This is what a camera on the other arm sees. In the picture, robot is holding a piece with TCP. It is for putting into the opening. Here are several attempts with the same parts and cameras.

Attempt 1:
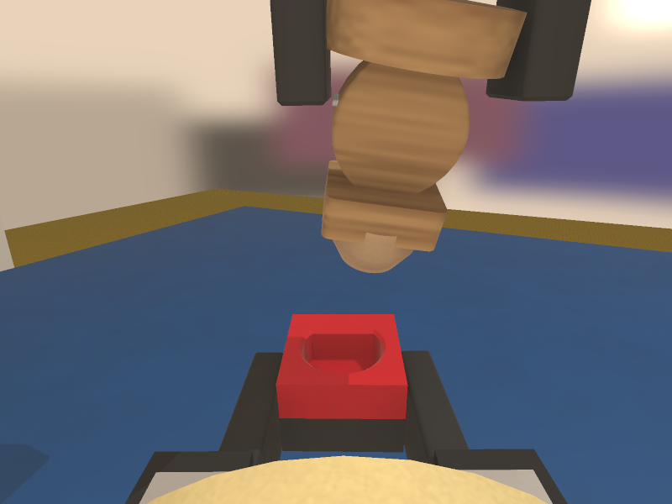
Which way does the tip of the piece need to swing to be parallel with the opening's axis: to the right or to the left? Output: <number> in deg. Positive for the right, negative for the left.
9.7

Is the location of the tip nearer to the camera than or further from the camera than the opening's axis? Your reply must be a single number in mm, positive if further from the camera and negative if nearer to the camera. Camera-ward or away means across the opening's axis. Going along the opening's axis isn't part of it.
-0.2

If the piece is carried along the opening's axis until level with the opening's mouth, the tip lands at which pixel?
(366, 345)

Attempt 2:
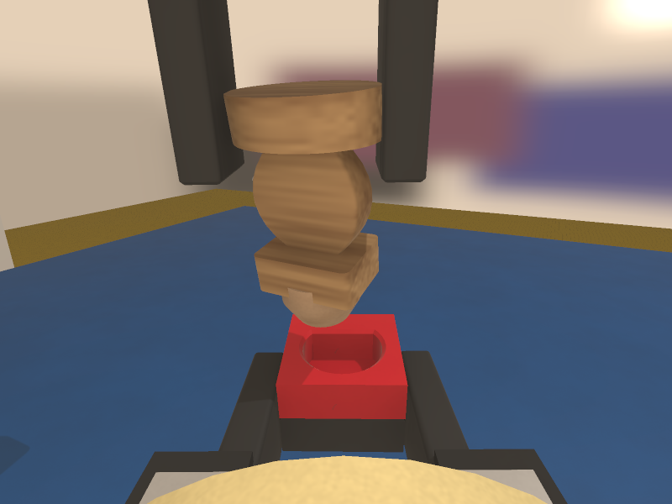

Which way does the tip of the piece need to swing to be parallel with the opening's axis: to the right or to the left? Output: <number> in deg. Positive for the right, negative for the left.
-3.3

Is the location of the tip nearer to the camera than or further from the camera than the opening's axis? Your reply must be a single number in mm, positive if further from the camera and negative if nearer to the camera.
0.1

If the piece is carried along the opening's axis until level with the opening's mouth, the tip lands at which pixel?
(325, 345)
